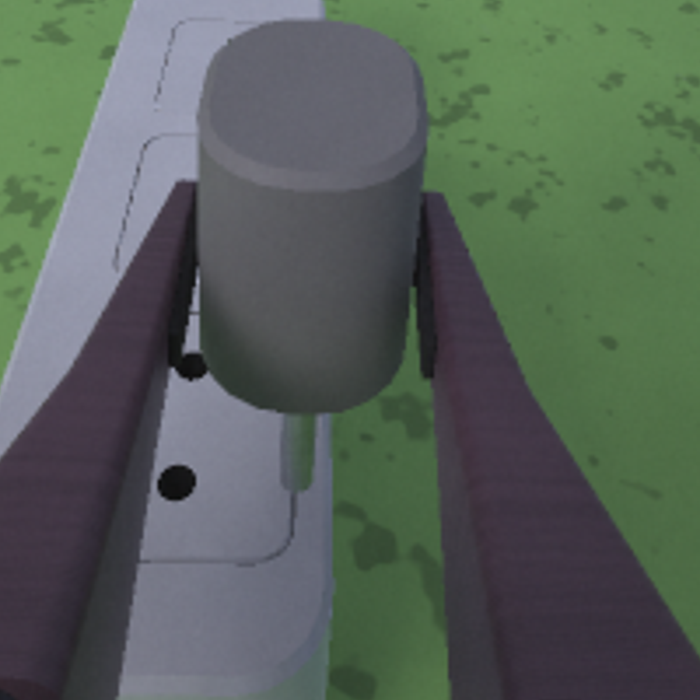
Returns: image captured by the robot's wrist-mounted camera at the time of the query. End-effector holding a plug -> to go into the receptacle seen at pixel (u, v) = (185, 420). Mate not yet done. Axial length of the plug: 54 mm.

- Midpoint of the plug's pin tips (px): (299,412)
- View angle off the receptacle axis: 38.5°
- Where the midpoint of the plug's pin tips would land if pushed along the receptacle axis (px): (297,460)
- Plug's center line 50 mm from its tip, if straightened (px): (314,109)

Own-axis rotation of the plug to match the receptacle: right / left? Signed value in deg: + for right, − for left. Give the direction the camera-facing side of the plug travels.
1.5

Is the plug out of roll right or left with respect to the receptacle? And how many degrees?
Left, 1.5°

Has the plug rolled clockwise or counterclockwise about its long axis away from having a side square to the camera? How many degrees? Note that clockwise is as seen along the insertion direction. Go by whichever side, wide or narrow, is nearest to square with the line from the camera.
Clockwise, 0.1°

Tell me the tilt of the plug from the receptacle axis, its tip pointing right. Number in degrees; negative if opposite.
0.1

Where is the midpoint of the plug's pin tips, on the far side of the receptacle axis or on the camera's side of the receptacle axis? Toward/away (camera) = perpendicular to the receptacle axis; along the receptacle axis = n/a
Camera's side

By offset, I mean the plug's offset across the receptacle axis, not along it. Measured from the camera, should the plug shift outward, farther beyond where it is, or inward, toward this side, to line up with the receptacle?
Outward

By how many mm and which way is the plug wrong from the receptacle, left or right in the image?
16 mm right

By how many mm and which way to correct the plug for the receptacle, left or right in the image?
16 mm left
